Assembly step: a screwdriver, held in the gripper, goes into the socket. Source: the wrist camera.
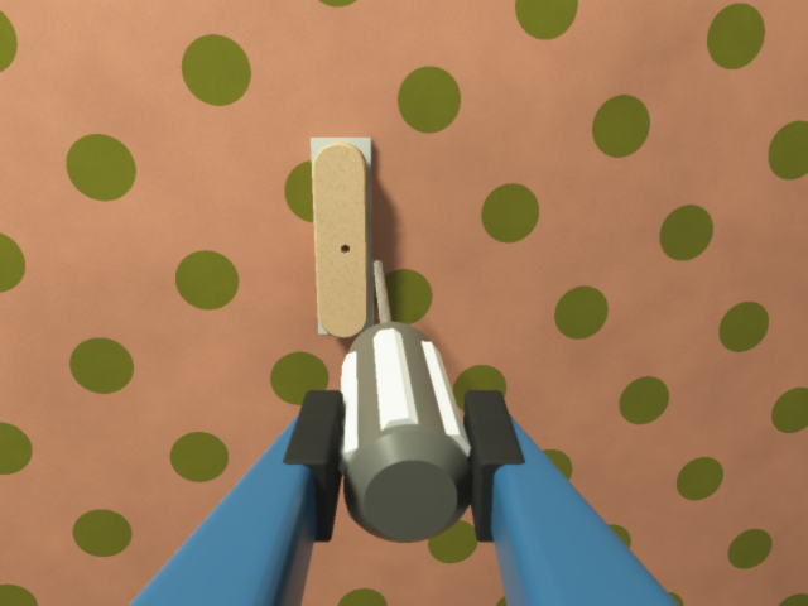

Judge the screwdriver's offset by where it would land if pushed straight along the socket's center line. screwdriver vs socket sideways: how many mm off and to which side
11.2 mm, right
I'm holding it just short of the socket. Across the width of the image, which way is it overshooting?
To the right.
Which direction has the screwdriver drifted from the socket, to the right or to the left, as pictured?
It has drifted to the right.
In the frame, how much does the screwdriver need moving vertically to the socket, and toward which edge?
4.4 mm, toward the top edge
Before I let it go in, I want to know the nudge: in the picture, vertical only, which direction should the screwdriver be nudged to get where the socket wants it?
Up
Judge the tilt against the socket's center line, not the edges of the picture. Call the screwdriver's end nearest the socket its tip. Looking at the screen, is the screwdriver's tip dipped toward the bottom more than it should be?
No
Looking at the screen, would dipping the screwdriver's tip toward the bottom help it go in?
Yes
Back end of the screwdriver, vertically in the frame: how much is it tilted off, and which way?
1.5°, down
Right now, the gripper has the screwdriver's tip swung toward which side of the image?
Left
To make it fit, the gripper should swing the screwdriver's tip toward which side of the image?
Right
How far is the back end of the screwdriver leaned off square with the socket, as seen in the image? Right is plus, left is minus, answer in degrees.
3.9°
